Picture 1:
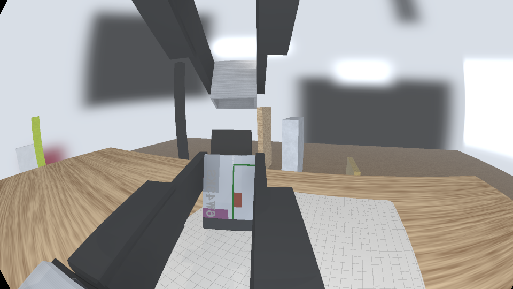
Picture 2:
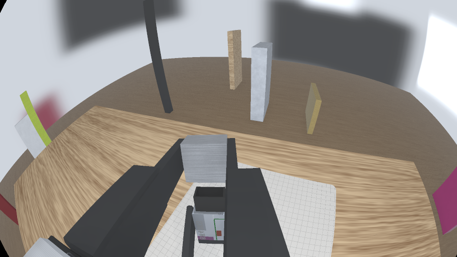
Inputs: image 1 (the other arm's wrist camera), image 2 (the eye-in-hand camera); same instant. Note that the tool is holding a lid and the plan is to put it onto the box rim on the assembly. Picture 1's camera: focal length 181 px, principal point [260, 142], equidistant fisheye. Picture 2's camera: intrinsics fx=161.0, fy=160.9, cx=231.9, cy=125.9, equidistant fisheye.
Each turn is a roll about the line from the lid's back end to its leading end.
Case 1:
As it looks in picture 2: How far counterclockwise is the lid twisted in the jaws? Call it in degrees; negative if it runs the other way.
0.0

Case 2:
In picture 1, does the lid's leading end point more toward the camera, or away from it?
Toward
